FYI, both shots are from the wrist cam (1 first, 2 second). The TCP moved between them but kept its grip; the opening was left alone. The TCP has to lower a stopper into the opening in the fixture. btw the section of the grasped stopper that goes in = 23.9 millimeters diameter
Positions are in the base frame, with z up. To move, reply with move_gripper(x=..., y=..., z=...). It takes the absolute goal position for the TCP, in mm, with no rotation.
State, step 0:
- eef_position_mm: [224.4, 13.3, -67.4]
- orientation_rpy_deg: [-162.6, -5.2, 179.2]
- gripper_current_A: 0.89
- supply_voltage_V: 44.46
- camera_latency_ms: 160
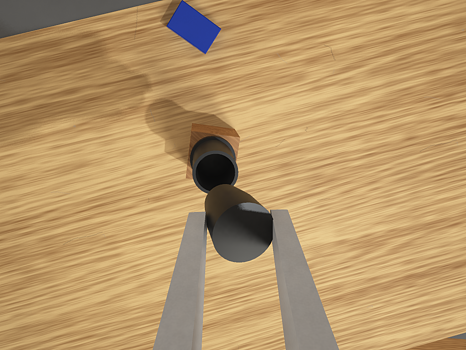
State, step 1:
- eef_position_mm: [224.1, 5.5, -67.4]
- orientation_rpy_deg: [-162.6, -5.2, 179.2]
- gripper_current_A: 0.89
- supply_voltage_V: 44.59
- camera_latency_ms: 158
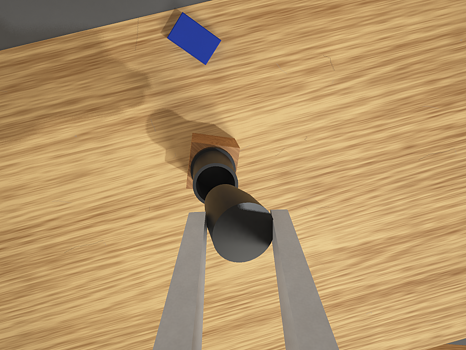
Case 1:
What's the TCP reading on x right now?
224.1
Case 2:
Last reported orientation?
[-162.6, -5.2, 179.2]
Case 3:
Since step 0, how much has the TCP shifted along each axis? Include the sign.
[-0.3, -7.8, 0.0]
